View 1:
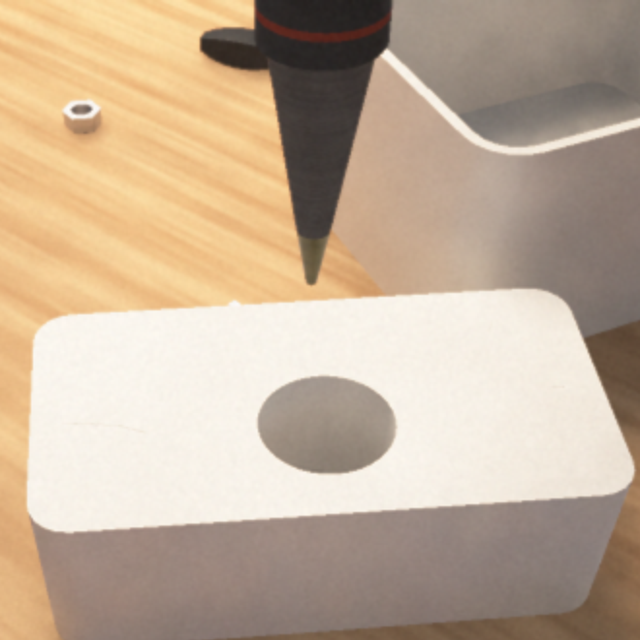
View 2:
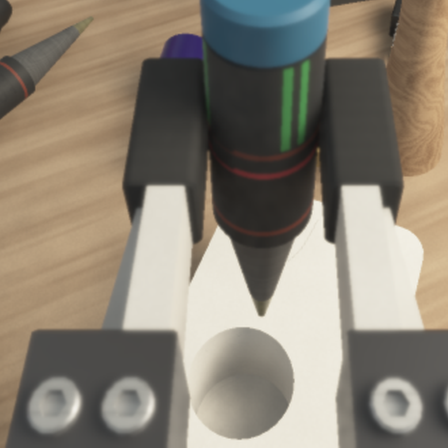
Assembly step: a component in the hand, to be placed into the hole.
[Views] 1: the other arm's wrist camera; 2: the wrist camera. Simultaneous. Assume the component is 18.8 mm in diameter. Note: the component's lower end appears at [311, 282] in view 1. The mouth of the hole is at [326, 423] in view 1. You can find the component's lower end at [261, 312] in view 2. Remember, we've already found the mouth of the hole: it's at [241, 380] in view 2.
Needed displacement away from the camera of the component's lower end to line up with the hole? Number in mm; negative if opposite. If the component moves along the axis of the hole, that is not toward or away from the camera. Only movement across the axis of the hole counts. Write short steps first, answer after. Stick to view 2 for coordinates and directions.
View 2: lower end at [261, 312], hole at [241, 380]
View 1: lower end at [311, 282], hole at [326, 423]
Let g be the gap along the axis, d the offset away from view 2's camera, and s the offset to the right in view 2
s ≈ 5.4 mm
In view 2 it looks 12.5 mm out along the axis: 0.39 g + 0.92 d - 0.03 s = 12.5
In view 1 it looks 23.2 mm out along the axis: 0.71 g - 0.39 d + 0.58 s = 23.2
Solving: g = 29.1 mm, d = 1.4 mm
Answer: -1.4
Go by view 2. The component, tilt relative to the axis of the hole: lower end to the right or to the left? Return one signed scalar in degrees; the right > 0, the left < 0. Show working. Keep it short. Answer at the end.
Lower end at [261, 312]
50 mm back along its center line: [263, 173]
If it were straight, that would be at [258, 173]
The difference has a component of 4.4 px to the right
At about 5.57 px/mm, that's 4.4 / 5.57 = 0.8 mm
Its rear end leans asin(0.8 / 50) = 1° that way, so its lower end points to the left
Answer: -1
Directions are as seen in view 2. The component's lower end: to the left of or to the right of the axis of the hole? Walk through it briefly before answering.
Lower end at [261, 312], hole at [241, 380]
Gap along the axis ≈ 29.0 mm
Pushed straight in, it lands at [262, 372]
Its miss has a component of 22.0 px to the right
Scale that way ≈ 4.1 px/mm
Offset = 22.0 / 4.1 = 5.4 mm
Answer: right
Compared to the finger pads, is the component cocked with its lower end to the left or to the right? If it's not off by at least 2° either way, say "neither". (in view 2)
neither
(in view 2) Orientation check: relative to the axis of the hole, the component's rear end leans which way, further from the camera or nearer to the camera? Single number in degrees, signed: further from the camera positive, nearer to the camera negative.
0
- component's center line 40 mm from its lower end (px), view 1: [321, 46]
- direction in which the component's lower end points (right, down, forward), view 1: [0.00, 0.64, 0.77]
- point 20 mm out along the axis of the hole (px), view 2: [238, 340]
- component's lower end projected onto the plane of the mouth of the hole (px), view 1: [305, 408]
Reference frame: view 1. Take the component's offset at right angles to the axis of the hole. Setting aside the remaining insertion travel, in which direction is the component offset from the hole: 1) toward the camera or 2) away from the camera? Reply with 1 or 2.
2
